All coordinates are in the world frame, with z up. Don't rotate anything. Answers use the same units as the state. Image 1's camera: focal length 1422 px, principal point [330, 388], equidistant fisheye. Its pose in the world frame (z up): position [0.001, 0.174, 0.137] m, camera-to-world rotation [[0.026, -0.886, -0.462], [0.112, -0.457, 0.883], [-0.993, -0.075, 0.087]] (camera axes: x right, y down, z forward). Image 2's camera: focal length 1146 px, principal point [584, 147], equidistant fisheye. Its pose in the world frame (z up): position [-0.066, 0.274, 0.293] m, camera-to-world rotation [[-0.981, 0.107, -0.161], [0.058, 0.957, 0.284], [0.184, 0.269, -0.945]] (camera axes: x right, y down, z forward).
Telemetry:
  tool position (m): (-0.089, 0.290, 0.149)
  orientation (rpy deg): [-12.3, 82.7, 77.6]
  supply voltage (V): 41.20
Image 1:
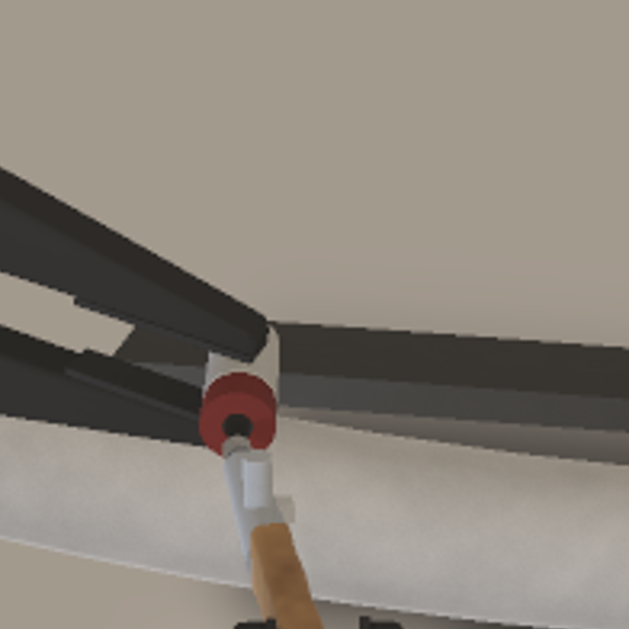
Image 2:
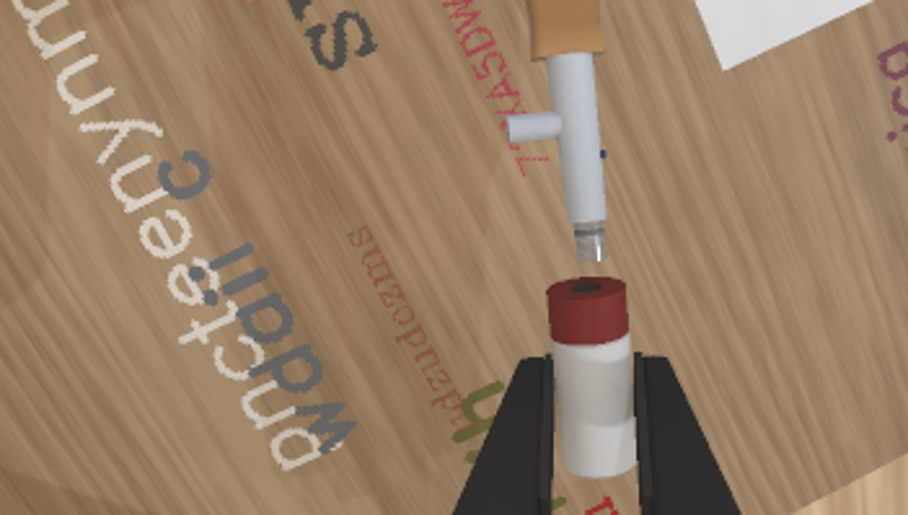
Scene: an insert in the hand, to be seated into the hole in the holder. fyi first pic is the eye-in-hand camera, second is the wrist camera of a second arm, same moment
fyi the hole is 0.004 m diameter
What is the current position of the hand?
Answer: (-0.089, 0.290, 0.149)
